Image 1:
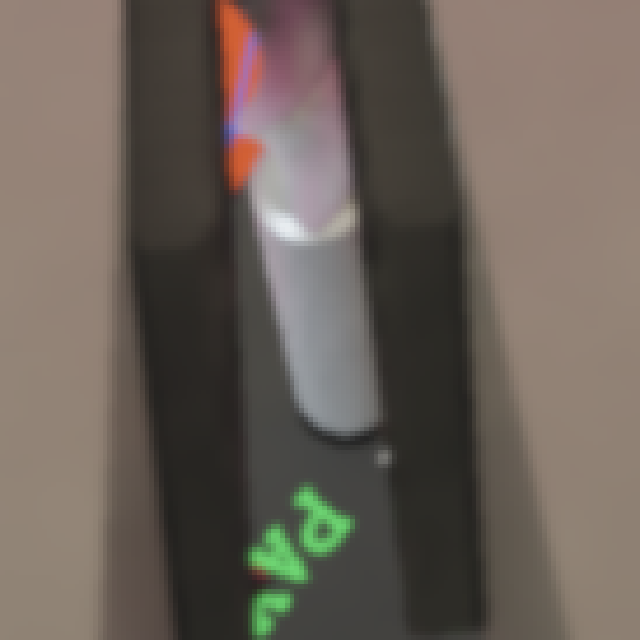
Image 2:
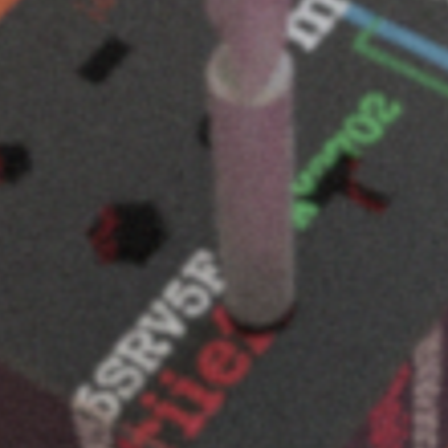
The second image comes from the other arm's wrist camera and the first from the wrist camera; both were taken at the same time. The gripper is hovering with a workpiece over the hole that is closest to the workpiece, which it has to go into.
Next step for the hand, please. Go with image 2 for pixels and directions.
Swing the workpiece's back end 4 deg away from the camera, pivoting on its bottom. Then slide it straight in.
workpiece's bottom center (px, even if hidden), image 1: (346, 386)
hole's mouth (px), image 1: (348, 392)
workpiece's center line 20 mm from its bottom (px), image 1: (325, 261)
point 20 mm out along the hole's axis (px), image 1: (342, 298)
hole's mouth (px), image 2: (258, 306)
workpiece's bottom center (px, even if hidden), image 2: (258, 296)
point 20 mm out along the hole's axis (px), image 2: (242, 153)
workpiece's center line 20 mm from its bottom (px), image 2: (253, 157)
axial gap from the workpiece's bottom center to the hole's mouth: 1.4 mm
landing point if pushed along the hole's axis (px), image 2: (259, 306)
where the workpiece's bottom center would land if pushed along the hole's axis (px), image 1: (347, 392)
